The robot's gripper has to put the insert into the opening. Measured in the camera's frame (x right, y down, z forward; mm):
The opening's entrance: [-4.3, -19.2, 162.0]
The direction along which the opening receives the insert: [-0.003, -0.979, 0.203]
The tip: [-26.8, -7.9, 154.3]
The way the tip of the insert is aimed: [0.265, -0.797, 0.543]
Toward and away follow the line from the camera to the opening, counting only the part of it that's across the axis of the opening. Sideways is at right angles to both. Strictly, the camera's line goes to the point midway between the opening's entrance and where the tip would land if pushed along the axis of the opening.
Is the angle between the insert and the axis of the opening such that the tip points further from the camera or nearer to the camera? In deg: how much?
further, 21°

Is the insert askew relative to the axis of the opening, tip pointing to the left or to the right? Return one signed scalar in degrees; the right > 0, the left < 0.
18

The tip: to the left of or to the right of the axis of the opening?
left

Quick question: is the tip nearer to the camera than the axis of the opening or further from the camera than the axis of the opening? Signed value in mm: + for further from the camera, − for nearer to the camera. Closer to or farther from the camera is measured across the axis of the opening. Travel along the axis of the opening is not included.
-3.0
